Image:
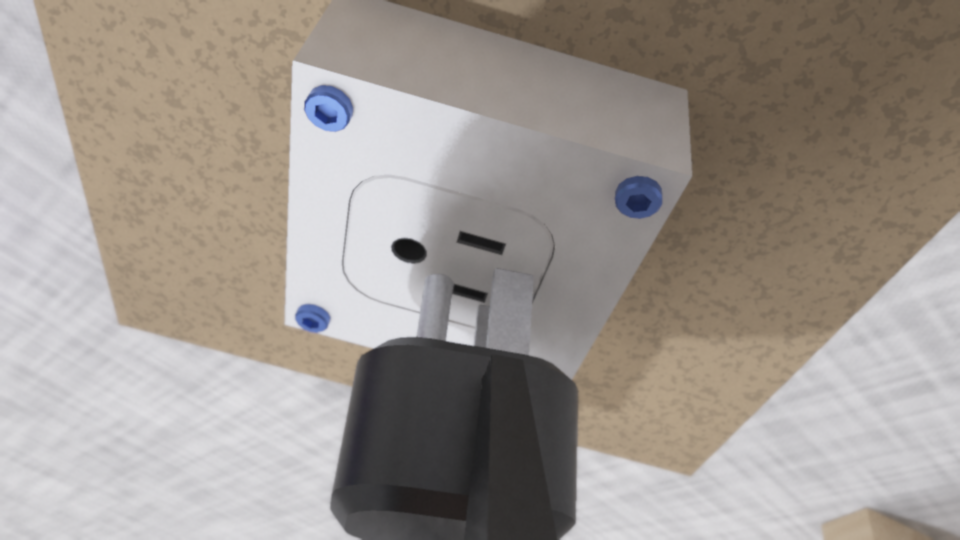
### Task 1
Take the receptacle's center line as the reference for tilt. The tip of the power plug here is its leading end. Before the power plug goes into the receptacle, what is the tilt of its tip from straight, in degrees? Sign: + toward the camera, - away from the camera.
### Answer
+11°

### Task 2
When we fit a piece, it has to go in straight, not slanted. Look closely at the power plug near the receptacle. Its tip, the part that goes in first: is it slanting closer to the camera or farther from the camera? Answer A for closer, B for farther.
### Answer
A

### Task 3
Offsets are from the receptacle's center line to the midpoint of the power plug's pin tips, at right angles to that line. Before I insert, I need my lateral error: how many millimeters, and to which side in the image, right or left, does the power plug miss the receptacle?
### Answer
6 mm, right

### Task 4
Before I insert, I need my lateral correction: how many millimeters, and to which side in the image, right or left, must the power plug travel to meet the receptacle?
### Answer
6 mm, left

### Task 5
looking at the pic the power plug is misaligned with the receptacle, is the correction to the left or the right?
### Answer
to the left

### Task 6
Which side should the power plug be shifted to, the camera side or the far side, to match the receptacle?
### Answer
The camera side, 2 mm.

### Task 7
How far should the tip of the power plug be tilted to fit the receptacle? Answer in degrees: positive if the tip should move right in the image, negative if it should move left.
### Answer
+6°

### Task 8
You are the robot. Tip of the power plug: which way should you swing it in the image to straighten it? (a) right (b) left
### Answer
a
